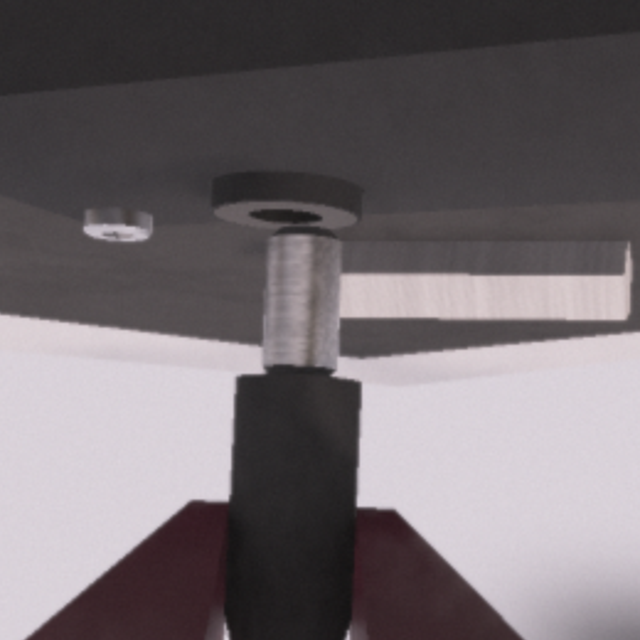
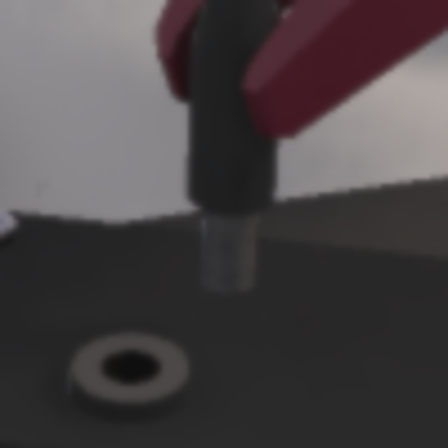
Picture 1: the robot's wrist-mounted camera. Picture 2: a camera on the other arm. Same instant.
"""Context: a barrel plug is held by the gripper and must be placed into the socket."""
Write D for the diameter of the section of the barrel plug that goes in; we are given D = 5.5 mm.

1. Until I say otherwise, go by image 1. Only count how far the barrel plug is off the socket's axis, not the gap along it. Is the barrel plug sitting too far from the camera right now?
No
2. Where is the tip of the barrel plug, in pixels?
[305, 230]
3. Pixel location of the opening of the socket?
[285, 216]
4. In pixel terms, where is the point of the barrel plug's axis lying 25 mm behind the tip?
[290, 573]
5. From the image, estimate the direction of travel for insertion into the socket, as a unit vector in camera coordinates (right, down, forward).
[0.04, -1.00, 0.07]
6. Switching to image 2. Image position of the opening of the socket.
[130, 367]
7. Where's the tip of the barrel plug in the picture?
[226, 287]
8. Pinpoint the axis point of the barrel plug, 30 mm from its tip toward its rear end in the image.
[239, 25]
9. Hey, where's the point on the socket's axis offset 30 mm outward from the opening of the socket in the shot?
[140, 100]
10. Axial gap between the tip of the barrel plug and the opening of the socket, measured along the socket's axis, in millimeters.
3.5 mm
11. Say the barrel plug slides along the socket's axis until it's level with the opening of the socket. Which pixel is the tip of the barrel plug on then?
[225, 316]
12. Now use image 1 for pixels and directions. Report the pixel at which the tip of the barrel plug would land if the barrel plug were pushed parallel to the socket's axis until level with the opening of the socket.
[307, 182]
